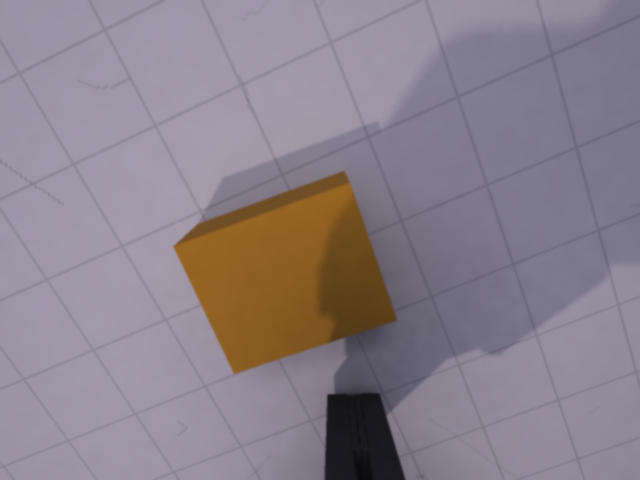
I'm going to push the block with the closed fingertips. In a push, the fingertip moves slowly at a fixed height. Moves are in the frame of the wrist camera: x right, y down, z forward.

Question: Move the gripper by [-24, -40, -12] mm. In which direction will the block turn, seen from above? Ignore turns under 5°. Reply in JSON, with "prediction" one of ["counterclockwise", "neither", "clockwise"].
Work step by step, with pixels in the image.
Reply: The push goes from [353, 417] to [281, 303].
In the image, it goes mostly up.
The center of mass is at [291, 268]. Projected to the push's height, it's at [292, 262].
The push's line passes left of the center of mass.
Pushing up, left of the center of mass, turns it clockwise.
Answer: {"prediction": "clockwise"}
